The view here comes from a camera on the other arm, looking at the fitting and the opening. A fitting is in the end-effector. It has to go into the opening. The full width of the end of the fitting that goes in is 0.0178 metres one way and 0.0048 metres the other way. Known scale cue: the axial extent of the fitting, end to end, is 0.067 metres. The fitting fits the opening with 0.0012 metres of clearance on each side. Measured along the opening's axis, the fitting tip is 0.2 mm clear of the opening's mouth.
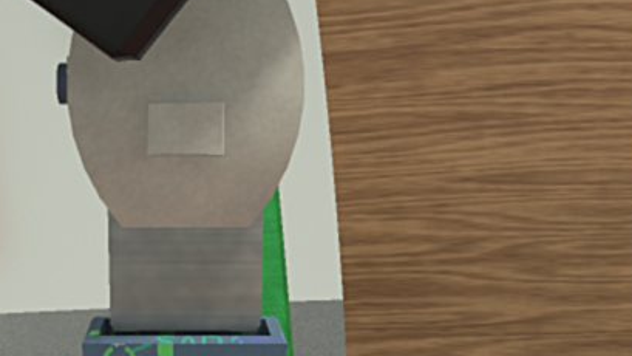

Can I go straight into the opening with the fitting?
Yes. It's lined up and straight, so guide it straight in.
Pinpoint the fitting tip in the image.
[185, 325]
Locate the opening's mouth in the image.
[184, 327]
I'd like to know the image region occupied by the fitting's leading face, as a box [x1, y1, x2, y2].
[114, 320, 256, 330]
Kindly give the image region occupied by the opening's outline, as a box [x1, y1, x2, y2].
[98, 319, 271, 336]
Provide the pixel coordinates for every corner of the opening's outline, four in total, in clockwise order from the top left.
[104, 319], [265, 319], [271, 336], [98, 336]
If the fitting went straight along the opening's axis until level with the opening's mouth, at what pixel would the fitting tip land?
[185, 326]
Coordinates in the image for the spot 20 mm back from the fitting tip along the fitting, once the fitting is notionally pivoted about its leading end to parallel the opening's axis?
[185, 160]
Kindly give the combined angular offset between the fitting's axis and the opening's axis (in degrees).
0
